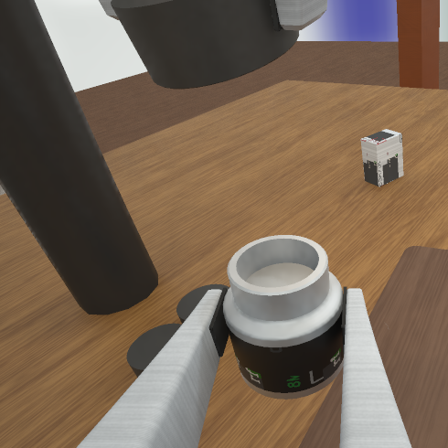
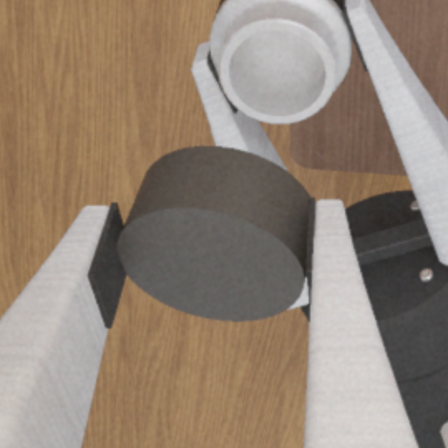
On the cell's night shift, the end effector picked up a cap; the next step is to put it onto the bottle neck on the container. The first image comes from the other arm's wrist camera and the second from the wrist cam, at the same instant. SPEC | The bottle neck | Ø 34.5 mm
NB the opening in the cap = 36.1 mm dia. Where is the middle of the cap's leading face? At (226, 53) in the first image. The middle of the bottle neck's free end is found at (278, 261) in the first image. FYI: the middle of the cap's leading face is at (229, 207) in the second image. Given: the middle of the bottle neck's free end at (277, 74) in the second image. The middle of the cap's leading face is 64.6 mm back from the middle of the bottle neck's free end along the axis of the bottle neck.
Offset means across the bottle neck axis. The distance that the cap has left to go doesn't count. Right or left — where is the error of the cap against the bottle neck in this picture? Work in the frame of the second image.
Left

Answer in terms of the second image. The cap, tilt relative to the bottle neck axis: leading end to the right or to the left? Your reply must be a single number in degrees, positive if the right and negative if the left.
5

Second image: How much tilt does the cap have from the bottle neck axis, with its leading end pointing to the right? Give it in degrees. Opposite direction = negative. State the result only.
5

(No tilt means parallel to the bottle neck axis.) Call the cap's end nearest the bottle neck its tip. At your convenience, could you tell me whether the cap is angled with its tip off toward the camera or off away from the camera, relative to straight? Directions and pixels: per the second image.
Toward

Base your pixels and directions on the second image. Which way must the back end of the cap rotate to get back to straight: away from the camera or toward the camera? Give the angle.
Toward the camera, 13°

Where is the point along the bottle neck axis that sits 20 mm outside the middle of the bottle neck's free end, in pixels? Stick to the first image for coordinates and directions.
(269, 210)

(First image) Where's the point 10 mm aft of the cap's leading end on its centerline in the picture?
(208, 10)

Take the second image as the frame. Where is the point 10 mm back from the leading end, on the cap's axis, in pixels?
(219, 242)

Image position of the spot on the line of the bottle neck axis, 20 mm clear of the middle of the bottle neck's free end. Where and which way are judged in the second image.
(272, 109)

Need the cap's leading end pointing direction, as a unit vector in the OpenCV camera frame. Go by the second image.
[0.11, -0.72, 0.68]

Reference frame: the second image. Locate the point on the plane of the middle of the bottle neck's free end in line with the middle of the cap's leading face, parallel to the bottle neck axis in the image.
(255, 70)

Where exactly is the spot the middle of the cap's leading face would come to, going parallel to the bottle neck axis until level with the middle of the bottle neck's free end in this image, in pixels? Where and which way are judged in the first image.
(264, 255)
